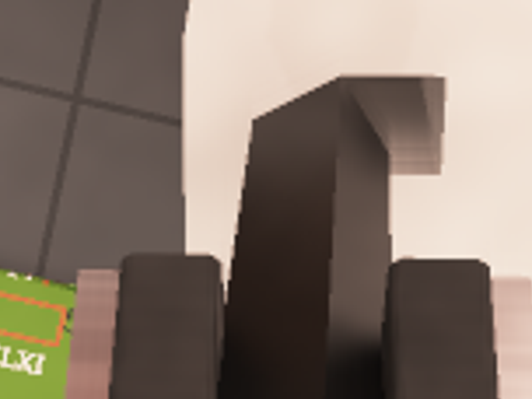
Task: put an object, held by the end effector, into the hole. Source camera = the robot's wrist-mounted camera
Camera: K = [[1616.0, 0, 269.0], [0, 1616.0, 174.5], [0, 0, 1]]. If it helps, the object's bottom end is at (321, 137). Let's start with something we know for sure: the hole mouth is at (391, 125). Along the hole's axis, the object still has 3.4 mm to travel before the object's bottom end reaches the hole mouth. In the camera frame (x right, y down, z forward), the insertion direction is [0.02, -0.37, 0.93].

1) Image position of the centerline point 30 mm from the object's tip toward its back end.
(308, 327)
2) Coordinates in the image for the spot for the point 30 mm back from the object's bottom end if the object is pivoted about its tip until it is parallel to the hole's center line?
(326, 280)
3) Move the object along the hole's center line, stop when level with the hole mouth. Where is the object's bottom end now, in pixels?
(321, 124)
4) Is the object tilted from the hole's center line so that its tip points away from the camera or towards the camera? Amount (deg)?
Towards, 7°
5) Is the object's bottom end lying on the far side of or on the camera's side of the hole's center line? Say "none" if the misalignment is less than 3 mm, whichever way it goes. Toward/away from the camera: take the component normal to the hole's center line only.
none
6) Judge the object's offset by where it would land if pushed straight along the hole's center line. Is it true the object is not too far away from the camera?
Yes
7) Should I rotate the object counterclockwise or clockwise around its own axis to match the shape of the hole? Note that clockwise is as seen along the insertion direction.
Clockwise
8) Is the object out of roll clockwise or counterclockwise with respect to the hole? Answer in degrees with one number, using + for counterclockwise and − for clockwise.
31
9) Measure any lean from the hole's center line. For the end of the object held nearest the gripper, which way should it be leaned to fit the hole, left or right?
right
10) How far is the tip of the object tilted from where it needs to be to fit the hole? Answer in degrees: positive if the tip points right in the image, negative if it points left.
+3°
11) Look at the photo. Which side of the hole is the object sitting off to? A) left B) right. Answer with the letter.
A
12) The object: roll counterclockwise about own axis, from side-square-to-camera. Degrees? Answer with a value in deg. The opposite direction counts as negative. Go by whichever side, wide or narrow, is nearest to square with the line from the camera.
33
